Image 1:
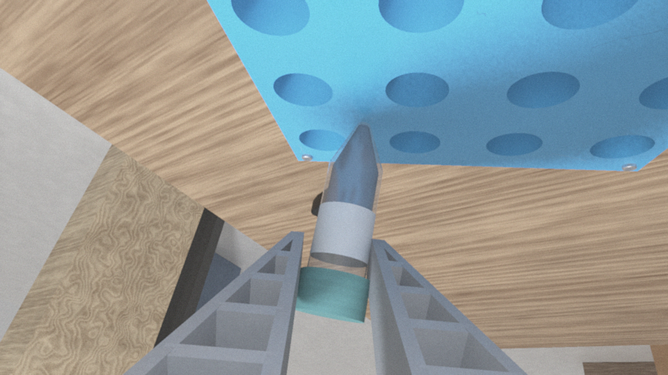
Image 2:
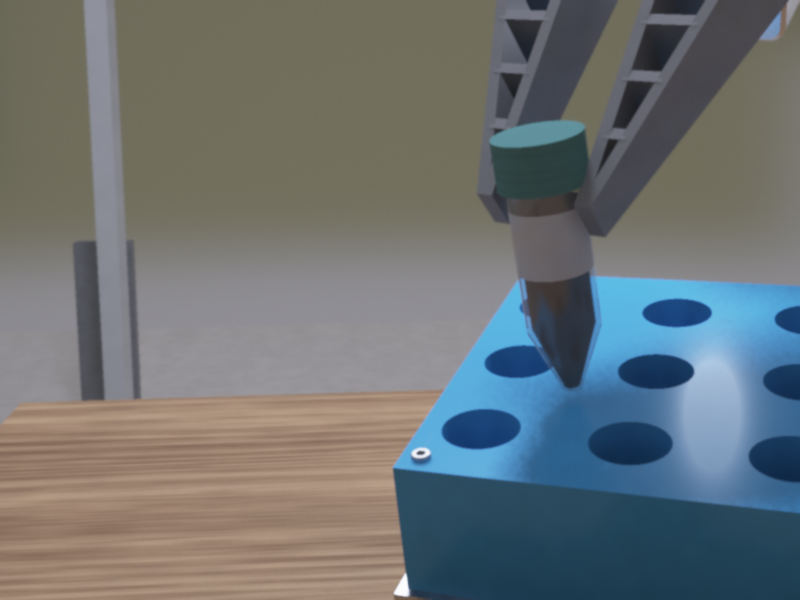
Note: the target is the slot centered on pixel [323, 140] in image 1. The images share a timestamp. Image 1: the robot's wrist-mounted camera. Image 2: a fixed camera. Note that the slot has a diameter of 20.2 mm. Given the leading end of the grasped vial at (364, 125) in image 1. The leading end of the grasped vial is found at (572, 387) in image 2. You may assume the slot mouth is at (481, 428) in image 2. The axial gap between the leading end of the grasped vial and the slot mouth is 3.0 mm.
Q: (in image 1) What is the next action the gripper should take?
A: Swing the grasped vial's rear end 5.1° right, pivoting on its tip. Shift the grasped vial 15.3 mm left and 22.9 mm farther from the camera. Then push it straight in.
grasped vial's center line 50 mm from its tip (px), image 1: (338, 259)
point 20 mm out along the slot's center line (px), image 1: (317, 185)
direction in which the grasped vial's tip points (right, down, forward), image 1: [0.19, -0.92, 0.34]
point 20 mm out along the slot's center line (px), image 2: (474, 358)
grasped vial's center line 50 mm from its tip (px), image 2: (546, 205)
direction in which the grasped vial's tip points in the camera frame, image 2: [0.18, 0.92, 0.35]
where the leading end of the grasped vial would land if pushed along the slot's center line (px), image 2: (573, 397)
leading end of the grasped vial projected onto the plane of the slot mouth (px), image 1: (364, 118)
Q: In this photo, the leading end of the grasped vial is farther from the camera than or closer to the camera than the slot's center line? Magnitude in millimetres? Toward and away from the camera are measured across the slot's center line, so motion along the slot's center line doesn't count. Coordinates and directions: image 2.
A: farther, 13.2 mm
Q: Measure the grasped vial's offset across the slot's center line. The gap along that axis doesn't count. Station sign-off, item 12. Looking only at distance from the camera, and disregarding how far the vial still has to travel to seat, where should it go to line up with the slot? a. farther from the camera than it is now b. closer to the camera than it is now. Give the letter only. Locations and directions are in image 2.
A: b
